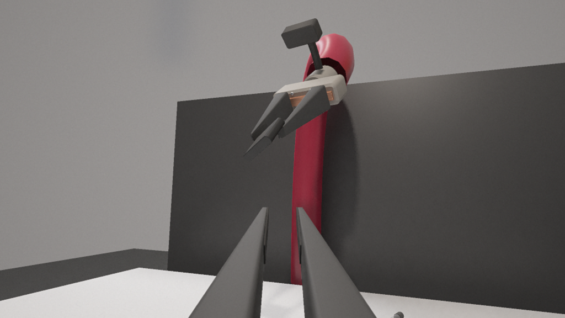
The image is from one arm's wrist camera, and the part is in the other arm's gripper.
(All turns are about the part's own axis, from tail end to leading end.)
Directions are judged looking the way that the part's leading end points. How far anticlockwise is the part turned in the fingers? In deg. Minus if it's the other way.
-29

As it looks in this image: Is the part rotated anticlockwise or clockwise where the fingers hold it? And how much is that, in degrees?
29° anticlockwise

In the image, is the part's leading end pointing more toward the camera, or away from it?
Toward

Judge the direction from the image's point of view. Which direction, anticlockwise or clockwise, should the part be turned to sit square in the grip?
Clockwise
